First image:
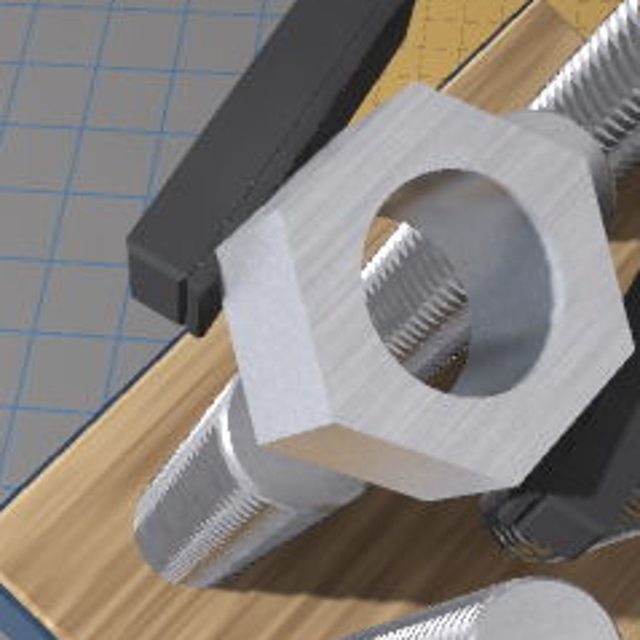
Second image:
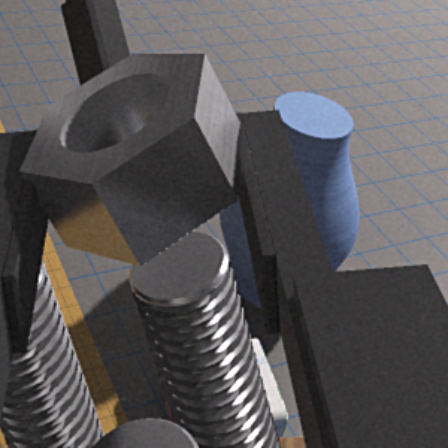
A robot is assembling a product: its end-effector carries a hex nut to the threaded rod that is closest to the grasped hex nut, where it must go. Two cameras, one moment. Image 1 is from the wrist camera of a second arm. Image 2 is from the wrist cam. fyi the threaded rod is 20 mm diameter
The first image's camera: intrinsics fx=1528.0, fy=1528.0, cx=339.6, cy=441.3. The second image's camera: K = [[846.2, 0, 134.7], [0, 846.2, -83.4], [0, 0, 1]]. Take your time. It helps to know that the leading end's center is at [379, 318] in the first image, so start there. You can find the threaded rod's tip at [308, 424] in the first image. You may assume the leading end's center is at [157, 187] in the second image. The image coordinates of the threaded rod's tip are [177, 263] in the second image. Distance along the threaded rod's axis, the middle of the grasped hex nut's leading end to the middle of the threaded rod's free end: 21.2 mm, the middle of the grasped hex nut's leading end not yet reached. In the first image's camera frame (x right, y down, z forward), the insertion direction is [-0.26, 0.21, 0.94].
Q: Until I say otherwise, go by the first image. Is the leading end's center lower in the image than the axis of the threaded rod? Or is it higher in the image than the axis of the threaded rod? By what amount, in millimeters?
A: 6.0 mm higher
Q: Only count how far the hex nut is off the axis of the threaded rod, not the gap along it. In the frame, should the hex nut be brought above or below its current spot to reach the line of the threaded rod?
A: Below
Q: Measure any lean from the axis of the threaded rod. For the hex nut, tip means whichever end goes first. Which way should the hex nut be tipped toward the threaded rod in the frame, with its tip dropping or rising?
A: dropping
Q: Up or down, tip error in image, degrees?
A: Up 4°
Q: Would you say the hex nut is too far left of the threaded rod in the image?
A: No
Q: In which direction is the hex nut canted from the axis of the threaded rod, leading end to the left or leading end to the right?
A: Left
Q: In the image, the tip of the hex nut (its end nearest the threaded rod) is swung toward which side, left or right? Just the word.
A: left
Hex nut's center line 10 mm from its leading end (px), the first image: [428, 298]
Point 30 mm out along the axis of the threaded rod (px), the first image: [386, 353]
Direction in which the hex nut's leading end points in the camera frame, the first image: [-0.42, 0.12, 0.90]
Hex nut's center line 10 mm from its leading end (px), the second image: [132, 143]
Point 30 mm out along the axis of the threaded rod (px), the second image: [136, 127]
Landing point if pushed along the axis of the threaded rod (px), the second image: [186, 285]
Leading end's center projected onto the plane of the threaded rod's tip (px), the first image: [326, 372]
